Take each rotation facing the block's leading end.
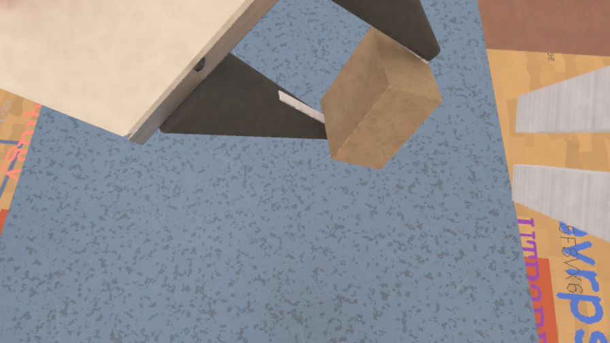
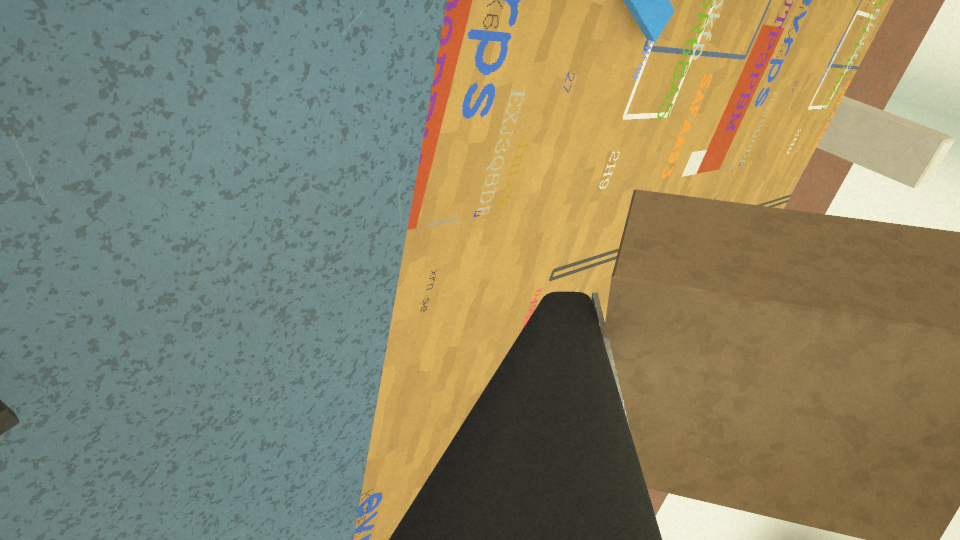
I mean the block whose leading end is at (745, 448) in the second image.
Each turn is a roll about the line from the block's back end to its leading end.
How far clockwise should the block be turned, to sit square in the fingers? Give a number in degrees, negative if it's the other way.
16

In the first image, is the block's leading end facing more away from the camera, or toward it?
Toward
